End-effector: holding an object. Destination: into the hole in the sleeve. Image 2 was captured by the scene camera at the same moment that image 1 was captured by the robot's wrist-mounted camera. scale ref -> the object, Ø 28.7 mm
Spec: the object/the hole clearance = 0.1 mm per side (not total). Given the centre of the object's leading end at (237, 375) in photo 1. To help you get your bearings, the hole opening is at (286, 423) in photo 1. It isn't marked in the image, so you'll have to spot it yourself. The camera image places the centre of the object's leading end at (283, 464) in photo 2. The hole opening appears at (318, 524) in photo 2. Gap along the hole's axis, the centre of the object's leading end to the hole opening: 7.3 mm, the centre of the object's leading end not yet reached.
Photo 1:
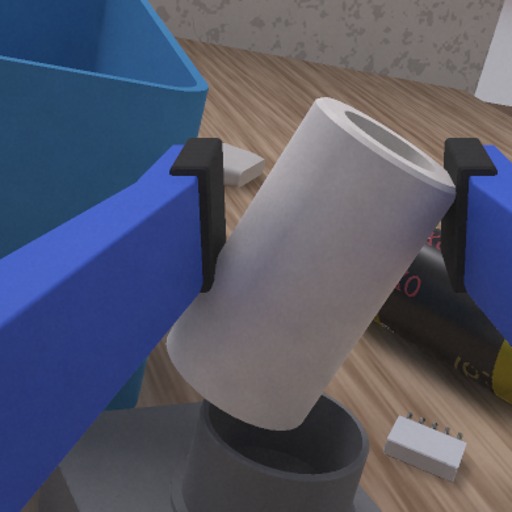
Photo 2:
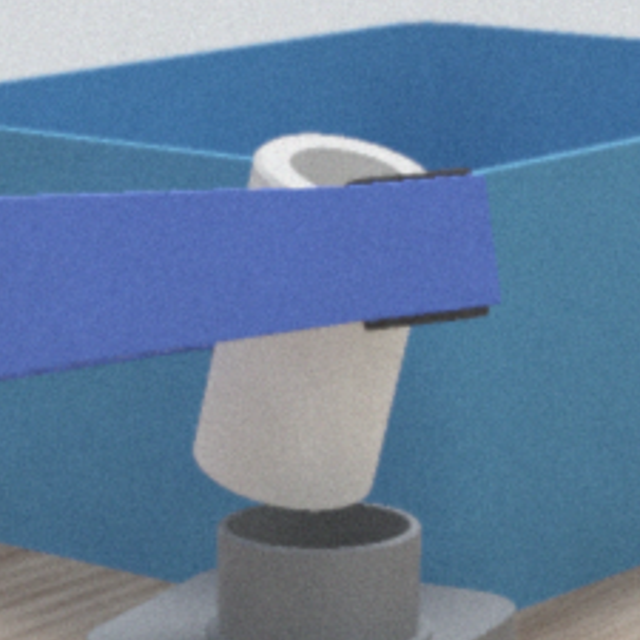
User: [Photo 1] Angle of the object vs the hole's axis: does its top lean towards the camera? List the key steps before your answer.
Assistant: If it were straight, the object would be seen about 60° from end-on
It's seen about 65° from end-on
Its top leans 65 - 60 = 5° away from the camera, so its leading end points towards the camera
=> No
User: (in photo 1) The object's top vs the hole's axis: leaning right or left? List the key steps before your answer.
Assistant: Leading end at (237, 375)
50 mm back along its center line: (389, 143)
If it were straight, that would be at (306, 112)
The difference has a component of 88.5 px right
At about 6.04 px/mm, that's 88.5 / 6.04 = 14.7 mm
Its top leans asin(14.7 / 50) = 17° that way, so its leading end points left
=> Right
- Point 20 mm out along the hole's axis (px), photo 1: (313, 328)
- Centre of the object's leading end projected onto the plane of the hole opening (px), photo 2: (283, 509)
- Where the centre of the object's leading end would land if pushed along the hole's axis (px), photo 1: (228, 409)
